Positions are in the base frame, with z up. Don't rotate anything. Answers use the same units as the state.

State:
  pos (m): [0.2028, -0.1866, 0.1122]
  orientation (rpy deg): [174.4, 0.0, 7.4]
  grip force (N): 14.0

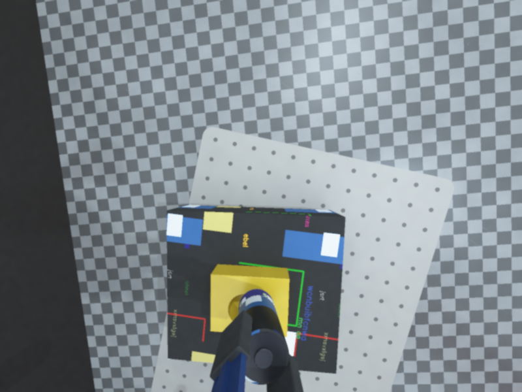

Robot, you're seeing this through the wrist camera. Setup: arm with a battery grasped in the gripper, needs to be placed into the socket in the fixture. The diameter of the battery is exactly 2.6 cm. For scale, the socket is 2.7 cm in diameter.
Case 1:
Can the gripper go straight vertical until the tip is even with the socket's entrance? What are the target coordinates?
[0.2028, -0.1866, 0.1043]
